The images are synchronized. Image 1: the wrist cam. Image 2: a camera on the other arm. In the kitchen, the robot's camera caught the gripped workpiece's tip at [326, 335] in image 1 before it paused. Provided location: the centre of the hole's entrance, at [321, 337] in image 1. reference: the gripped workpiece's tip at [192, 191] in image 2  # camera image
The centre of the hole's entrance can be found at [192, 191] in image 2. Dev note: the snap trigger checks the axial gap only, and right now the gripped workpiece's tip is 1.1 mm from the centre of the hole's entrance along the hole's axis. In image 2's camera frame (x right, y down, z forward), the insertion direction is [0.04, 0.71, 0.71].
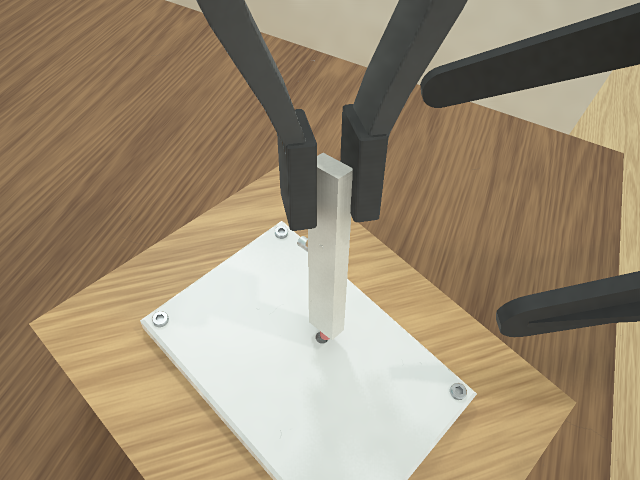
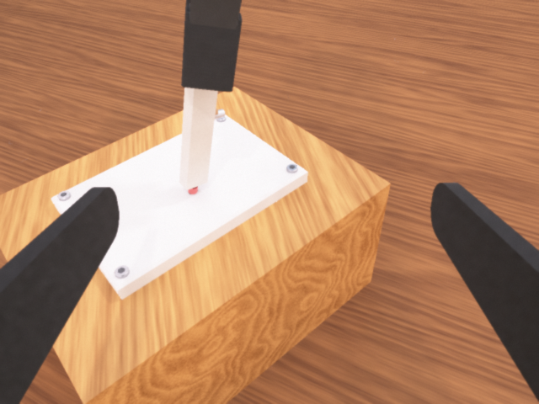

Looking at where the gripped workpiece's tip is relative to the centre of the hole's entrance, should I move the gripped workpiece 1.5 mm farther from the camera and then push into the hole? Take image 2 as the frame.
Not yet. Tilt the gripped workpiece's rear end 13° left, pivoting on its leading end. Then make that move, and guide it straight in.
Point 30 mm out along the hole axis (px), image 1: [331, 299]
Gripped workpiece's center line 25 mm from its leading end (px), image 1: [327, 290]
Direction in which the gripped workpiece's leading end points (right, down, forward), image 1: [-0.01, 0.74, 0.67]
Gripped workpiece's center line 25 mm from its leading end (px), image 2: [196, 148]
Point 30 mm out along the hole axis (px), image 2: [181, 141]
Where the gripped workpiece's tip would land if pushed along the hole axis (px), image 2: [193, 193]
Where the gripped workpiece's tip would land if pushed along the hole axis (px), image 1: [325, 336]
